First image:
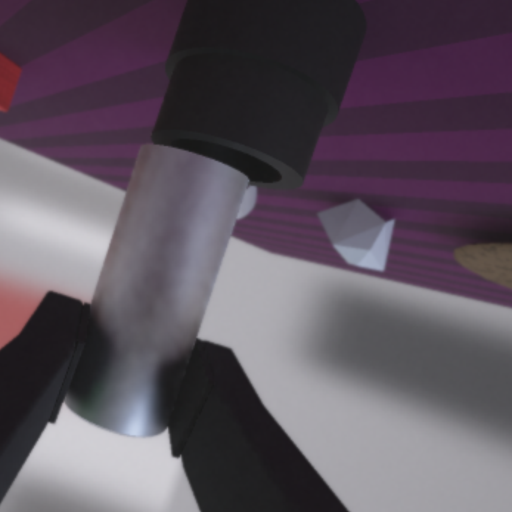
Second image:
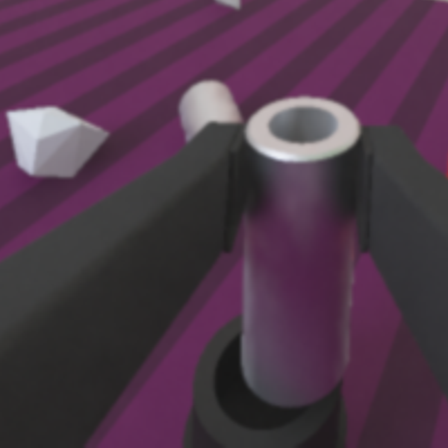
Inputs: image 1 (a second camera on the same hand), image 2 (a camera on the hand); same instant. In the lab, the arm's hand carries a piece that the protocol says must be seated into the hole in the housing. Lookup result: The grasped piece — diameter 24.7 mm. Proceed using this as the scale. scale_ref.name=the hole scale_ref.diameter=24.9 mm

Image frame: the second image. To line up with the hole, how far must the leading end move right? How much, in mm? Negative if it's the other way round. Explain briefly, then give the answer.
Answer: Leading end at [296, 352], hole at [269, 370]
Gap along the axis ≈ 2.4 mm
Pushed straight in, it lands at [295, 360]
Its miss has a component of 25.5 px right
Scale that way ≈ 4.35 px/mm
Offset = 25.5 / 4.35 = 5.9 mm
Answer: -5.9
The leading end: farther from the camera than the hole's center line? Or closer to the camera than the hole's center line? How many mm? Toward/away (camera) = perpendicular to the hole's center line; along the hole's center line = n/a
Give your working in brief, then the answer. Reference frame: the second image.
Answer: The second image: leading end at [296, 352], hole at [269, 370]
The first image: leading end at [194, 164], hole at [224, 162]
Let g be the gap along the axis, d the offset away from the second image's camera, and s the offset to the right in the second image
s ≈ 5.9 mm
In the second image it looks 2.9 mm out along the axis: 0.63 g + 0.77 d - 0.02 s = 2.9
In the first image it looks 2.5 mm out along the axis: 0.97 g + 0.22 d - 0.05 s = 2.5
Solving: g = 2.4 mm, d = 1.9 mm
Answer: Farther, 1.9 mm
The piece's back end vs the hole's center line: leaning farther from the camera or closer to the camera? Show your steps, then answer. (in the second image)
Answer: Leading end at [296, 352]
50 mm back along its center line: [302, 156]
If it were straight, that would be at [307, 161]
The difference has a component of 5.4 px farther from the camera
At about 2.89 px/mm, that's 5.4 / 2.89 = 1.9 mm
Its back end leans asin(1.9 / 50) = 2° that way, so its leading end points closer to the camera
Answer: Farther
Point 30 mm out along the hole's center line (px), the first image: [179, 293]
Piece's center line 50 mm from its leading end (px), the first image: [124, 379]
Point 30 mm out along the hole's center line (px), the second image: [275, 258]
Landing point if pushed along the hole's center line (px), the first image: [197, 154]
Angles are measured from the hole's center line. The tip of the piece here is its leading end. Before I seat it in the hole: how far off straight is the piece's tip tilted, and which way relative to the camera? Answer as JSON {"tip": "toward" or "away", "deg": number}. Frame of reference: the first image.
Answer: {"tip": "toward", "deg": 2}
